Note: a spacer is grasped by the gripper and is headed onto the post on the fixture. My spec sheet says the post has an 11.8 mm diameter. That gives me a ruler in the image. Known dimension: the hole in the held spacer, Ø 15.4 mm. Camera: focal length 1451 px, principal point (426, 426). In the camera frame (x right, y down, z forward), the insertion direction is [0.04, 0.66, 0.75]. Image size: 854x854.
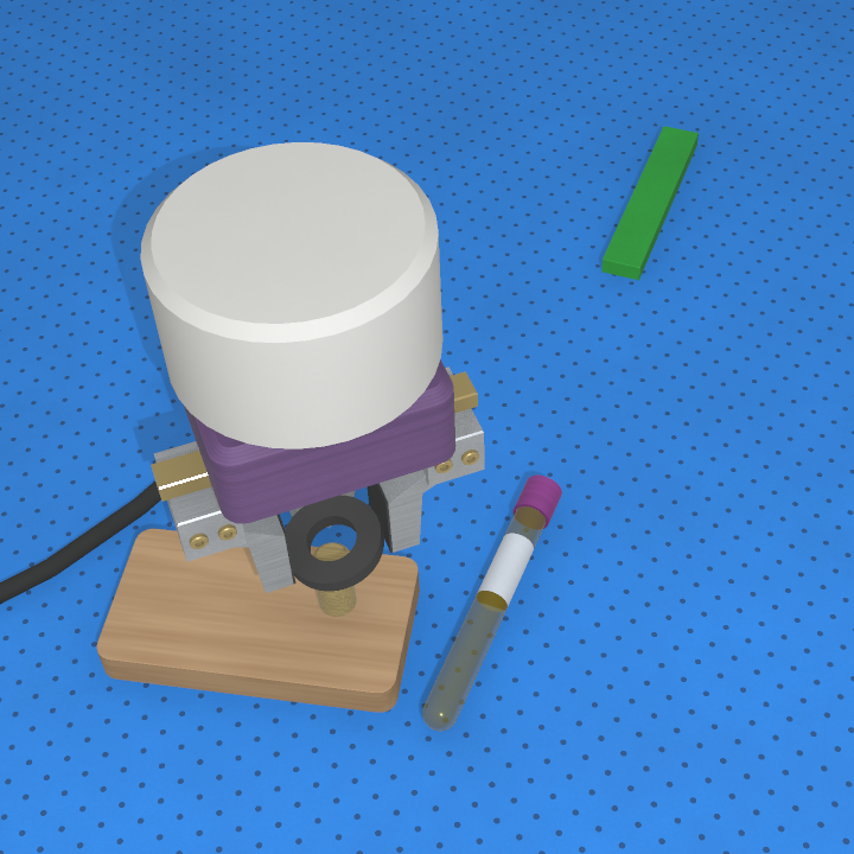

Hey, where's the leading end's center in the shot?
(335, 546)

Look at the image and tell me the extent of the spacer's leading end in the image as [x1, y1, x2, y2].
[286, 504, 384, 591]

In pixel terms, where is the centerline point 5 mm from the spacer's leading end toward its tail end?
(331, 538)

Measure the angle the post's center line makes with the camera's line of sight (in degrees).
37 deg

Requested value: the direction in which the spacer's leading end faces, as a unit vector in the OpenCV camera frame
[0.17, 0.55, 0.82]

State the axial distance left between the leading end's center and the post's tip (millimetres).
3.6 mm

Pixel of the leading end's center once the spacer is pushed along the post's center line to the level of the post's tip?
(336, 553)

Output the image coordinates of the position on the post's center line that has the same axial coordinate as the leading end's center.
(330, 548)

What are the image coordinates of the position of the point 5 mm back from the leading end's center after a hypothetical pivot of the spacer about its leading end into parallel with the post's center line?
(333, 536)

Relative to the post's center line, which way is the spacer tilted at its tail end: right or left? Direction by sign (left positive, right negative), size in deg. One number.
9

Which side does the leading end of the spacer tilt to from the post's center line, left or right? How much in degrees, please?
right, 9 deg

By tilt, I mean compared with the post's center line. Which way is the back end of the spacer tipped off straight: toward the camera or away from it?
The back end is tipped toward the camera.

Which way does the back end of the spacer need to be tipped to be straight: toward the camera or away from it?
The back end needs to be tipped away from the camera.
